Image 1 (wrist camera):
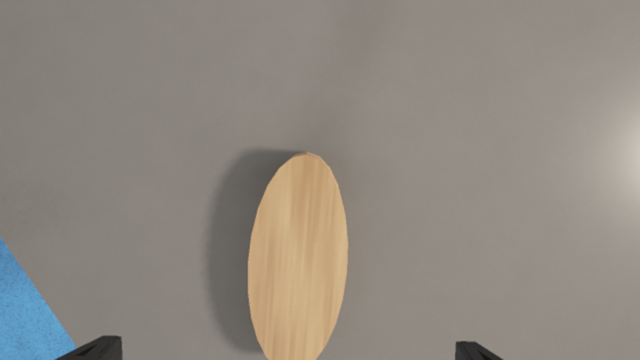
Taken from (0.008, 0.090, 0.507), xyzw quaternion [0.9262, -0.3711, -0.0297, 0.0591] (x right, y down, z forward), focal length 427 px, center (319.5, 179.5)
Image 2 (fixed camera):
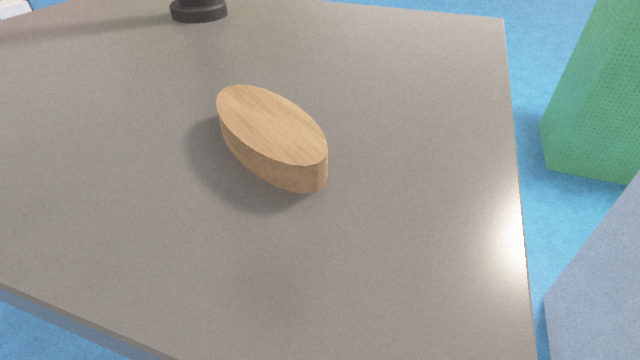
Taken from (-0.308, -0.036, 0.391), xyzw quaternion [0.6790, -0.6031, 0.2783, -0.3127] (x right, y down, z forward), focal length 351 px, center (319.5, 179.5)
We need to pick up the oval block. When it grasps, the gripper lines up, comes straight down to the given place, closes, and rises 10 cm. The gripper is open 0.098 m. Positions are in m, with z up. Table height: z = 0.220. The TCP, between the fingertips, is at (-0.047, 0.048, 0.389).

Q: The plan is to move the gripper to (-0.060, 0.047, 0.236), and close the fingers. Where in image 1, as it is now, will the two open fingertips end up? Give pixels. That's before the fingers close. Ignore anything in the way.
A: (219, 241) and (370, 243)

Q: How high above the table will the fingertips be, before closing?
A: 0.016 m

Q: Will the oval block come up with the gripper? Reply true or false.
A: true

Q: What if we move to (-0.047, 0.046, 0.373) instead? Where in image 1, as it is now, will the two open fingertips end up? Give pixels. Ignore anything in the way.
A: (149, 329) and (443, 334)

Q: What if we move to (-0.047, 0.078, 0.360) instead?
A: (100, 252) and (374, 255)
